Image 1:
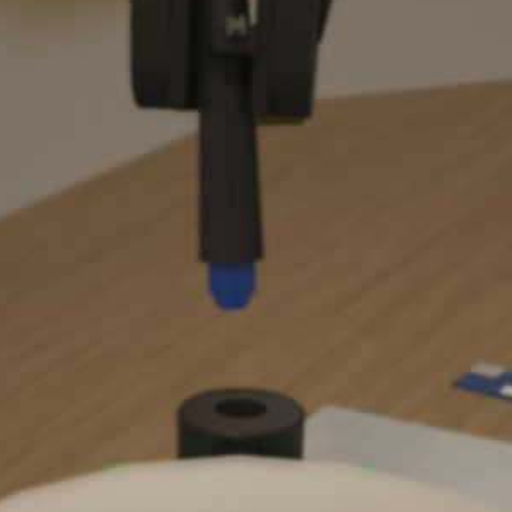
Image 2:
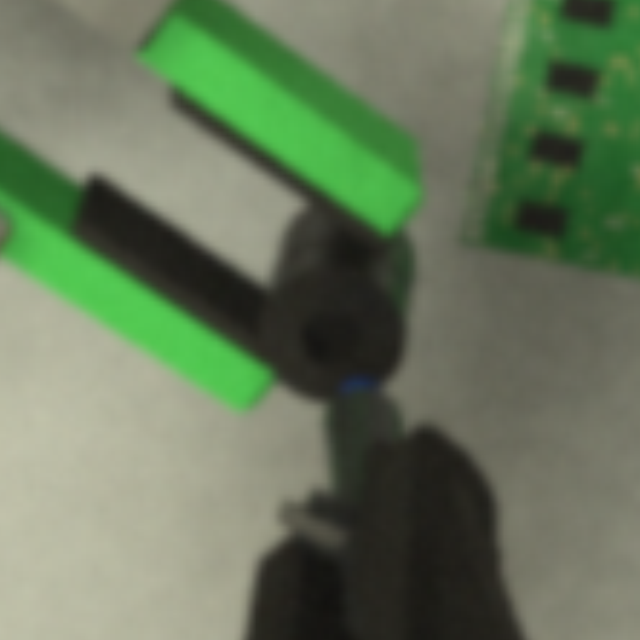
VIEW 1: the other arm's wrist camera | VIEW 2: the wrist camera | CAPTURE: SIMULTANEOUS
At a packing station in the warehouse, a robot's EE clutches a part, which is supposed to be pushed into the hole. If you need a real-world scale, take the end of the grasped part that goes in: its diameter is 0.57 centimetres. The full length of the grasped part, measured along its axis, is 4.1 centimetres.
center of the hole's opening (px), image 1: (241, 408)
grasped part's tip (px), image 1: (232, 307)
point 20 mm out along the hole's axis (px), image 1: (244, 243)
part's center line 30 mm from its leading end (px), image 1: (224, 38)
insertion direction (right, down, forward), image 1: [-0.02, 0.93, 0.35]
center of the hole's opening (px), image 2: (331, 338)
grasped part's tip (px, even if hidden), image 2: (360, 397)
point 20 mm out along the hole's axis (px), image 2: (315, 421)
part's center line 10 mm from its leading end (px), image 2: (363, 443)
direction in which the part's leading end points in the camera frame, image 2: [-0.06, -0.48, 0.88]
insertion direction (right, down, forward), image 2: [0.04, -0.46, 0.88]
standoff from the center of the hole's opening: 11.5 mm
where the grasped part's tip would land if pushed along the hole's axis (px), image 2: (367, 350)
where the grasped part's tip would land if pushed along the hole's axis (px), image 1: (231, 397)
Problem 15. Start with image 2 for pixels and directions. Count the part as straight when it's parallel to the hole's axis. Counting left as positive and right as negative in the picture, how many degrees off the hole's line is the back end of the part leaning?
-6°
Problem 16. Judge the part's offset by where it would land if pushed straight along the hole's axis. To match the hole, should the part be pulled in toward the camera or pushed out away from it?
Pulled in
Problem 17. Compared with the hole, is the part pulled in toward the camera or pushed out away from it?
Pushed out
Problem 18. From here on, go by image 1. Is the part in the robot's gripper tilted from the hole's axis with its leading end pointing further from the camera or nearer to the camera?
nearer
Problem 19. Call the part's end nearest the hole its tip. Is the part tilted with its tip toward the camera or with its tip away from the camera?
It's tilted 5° with its tip toward the camera.
